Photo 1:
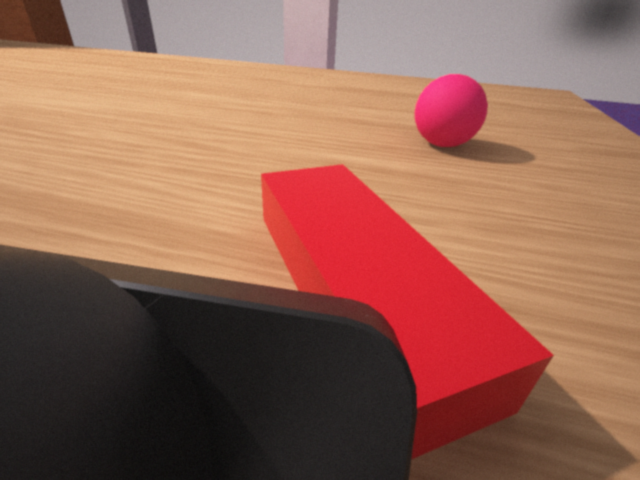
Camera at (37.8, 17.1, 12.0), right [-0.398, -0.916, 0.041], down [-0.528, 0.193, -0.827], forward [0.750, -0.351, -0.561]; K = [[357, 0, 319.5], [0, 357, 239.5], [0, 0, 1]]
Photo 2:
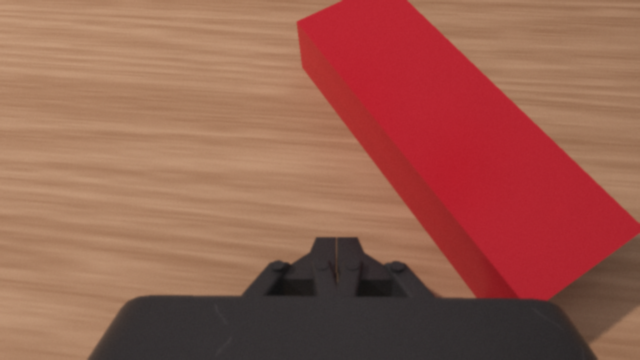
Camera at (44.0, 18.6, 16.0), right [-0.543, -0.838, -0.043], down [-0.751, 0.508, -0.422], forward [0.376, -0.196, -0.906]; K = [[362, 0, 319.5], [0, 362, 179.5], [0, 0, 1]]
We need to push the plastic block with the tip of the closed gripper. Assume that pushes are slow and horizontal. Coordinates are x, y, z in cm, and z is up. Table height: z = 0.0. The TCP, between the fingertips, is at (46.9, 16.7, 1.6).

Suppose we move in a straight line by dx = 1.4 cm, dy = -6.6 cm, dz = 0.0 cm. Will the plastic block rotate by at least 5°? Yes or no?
Yes
